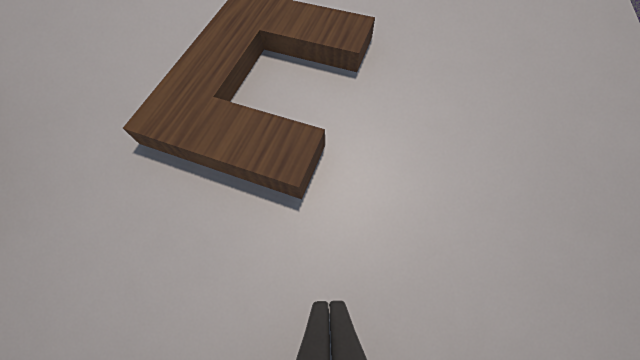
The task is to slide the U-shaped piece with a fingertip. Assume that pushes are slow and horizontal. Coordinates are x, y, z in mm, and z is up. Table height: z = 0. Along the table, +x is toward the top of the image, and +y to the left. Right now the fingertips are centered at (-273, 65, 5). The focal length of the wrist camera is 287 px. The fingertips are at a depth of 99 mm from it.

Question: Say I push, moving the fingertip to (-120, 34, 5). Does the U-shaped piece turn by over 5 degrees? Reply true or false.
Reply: false

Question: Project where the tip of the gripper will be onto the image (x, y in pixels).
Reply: (379, 20)

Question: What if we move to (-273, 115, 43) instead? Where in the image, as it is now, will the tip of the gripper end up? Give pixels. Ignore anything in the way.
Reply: (114, 304)
